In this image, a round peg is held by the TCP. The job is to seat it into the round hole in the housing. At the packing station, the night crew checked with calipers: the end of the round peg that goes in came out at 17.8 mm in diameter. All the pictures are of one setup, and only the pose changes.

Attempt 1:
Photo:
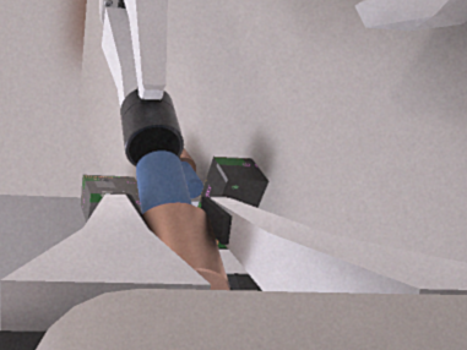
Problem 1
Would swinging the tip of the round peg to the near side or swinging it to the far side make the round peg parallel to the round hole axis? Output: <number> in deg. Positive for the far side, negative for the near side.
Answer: 0
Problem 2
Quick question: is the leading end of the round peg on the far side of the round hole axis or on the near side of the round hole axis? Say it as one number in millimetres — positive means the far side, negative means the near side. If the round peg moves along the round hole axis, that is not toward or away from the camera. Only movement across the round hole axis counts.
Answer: 0
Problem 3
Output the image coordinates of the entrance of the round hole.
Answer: (154, 148)
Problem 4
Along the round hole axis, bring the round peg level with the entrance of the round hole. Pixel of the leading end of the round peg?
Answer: (154, 148)

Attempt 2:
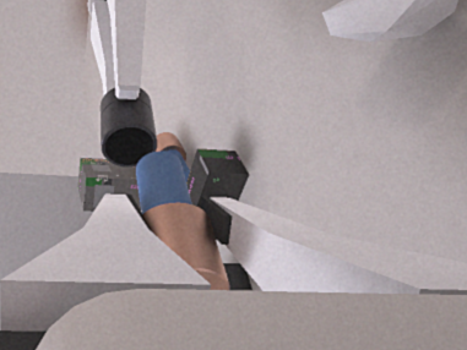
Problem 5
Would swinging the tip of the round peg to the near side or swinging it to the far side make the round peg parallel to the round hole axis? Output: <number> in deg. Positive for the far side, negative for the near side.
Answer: -3
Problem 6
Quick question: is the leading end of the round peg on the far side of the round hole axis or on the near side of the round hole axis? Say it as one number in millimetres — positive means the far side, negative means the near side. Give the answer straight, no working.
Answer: -3
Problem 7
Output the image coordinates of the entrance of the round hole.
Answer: (129, 146)
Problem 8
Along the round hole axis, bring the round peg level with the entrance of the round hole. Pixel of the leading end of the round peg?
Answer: (153, 137)

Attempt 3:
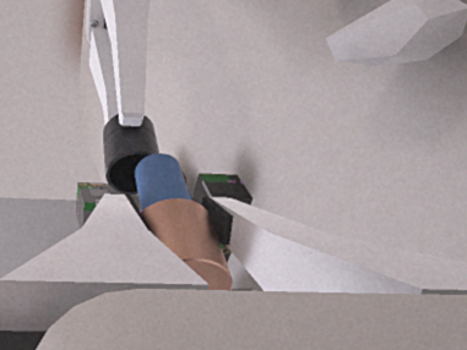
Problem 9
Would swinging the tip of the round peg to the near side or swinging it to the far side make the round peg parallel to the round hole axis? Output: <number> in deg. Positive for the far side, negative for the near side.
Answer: -4
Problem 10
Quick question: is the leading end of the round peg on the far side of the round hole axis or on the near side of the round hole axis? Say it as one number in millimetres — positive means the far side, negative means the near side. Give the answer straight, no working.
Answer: -7
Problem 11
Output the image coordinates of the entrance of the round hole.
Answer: (134, 174)
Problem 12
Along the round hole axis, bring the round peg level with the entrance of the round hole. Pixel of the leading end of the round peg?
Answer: (154, 157)

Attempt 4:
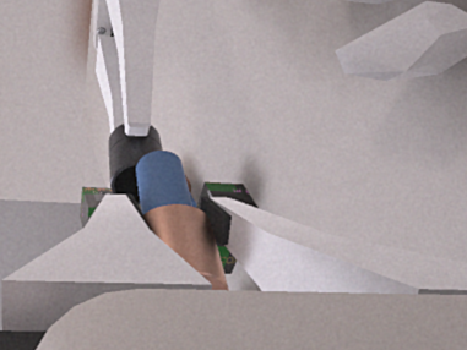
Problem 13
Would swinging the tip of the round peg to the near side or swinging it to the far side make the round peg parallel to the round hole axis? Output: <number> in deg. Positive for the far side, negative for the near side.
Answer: 2
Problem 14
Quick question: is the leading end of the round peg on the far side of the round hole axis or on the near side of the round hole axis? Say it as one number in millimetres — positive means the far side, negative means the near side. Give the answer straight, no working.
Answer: -12
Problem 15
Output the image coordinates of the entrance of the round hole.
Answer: (139, 184)
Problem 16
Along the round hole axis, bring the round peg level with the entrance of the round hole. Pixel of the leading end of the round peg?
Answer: (157, 159)

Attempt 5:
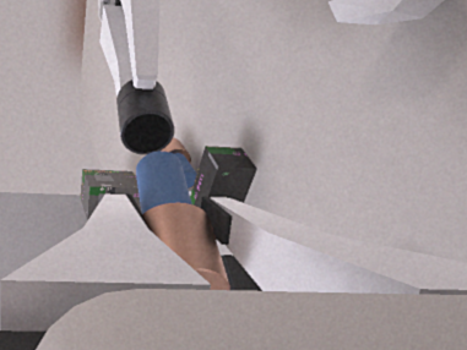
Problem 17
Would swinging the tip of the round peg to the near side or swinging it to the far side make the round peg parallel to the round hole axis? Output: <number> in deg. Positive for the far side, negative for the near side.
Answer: 0
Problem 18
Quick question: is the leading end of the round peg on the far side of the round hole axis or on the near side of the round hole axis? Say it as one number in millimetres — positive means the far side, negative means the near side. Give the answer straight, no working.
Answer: -5
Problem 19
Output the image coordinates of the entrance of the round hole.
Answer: (147, 133)
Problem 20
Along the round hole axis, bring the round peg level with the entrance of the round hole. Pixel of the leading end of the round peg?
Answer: (149, 124)

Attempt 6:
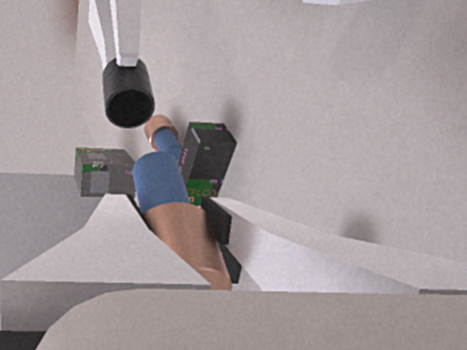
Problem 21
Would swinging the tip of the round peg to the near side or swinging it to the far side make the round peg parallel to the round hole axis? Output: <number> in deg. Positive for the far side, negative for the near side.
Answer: -2
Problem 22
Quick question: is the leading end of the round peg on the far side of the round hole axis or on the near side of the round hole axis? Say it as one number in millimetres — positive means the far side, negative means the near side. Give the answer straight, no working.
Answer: -6
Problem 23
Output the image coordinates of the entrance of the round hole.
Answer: (130, 108)
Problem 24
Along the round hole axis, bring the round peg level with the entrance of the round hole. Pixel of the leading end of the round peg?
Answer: (141, 96)

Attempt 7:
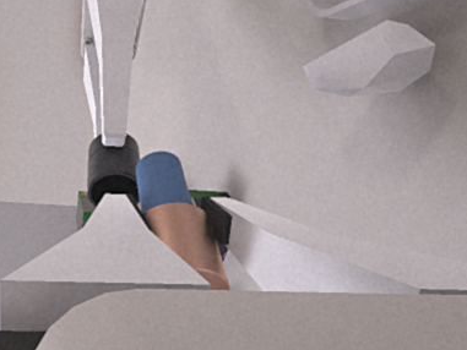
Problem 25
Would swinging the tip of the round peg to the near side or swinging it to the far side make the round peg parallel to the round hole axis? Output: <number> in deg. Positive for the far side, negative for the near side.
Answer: 1
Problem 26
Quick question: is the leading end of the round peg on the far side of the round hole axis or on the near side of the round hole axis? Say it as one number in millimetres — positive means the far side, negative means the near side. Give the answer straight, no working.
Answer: -16
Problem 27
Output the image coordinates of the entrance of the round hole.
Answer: (115, 193)
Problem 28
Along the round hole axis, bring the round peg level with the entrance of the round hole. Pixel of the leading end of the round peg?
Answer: (156, 159)

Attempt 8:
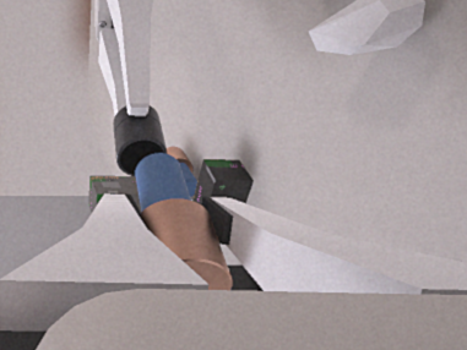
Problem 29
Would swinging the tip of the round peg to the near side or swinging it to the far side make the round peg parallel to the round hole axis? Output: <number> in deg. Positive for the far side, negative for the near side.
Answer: -4
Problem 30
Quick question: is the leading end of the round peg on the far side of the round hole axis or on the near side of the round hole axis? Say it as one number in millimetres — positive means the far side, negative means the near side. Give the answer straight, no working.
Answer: -18
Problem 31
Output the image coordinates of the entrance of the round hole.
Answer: (142, 158)
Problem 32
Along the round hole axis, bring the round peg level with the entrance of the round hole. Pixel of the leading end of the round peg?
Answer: (148, 125)
